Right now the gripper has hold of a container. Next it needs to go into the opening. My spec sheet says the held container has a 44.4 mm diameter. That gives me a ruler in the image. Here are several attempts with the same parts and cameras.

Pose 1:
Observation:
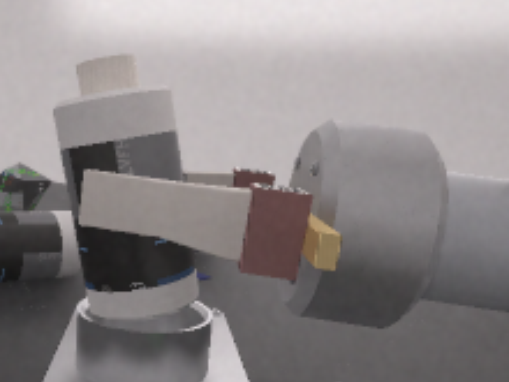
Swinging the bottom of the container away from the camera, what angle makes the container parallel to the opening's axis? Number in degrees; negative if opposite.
0

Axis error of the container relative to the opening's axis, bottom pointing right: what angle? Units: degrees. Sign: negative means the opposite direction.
12
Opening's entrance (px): [144, 309]

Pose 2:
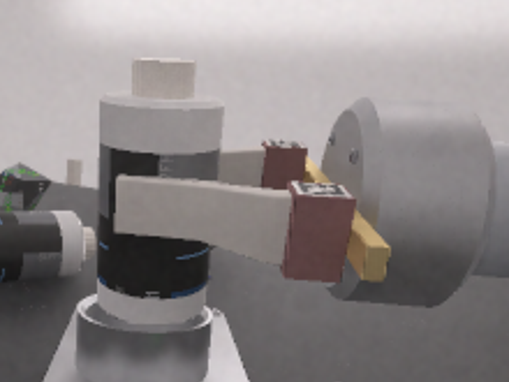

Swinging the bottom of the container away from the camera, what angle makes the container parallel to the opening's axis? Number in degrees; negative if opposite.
-9

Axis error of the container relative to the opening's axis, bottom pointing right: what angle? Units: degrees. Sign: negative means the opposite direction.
0
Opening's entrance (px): [144, 309]

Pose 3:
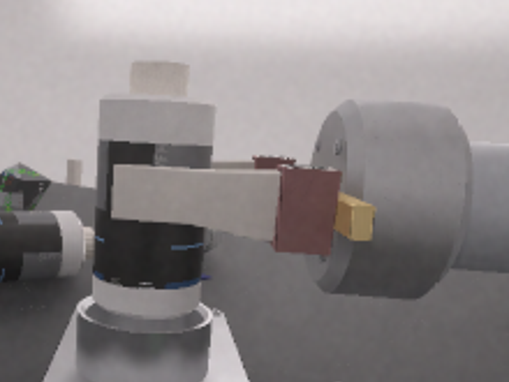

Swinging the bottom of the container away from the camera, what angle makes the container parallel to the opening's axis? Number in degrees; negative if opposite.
0

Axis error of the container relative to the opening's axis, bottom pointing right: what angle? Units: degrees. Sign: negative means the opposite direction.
0
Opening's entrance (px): [144, 309]

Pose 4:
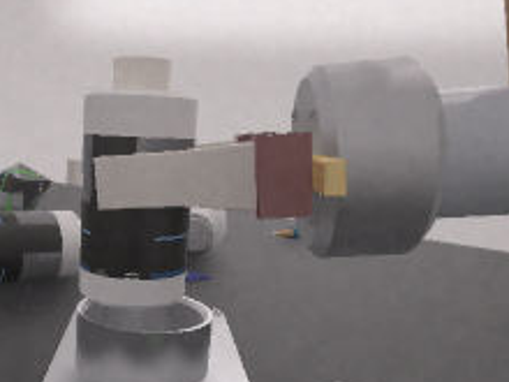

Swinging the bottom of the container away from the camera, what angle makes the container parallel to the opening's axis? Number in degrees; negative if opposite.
0

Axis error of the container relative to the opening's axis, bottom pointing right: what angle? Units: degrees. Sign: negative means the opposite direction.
1
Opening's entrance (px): [144, 309]

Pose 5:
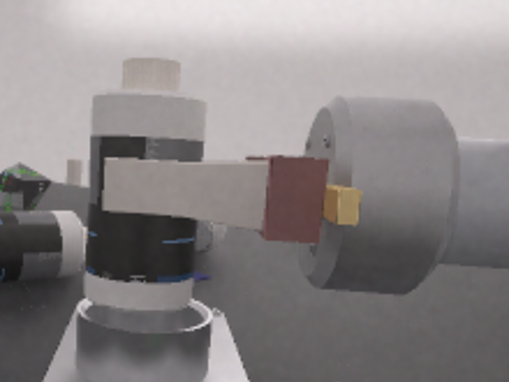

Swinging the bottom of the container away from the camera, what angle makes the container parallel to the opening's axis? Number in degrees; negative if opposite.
2

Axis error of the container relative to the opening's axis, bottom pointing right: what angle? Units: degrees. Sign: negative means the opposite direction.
0
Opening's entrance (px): [144, 309]

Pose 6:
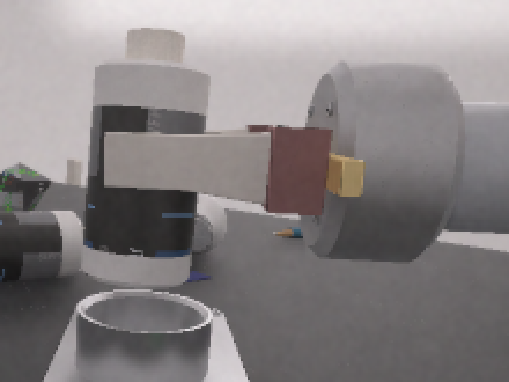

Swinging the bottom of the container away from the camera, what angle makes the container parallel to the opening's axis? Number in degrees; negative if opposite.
2

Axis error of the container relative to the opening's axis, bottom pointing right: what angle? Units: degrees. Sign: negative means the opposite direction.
-2
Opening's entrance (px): [144, 309]
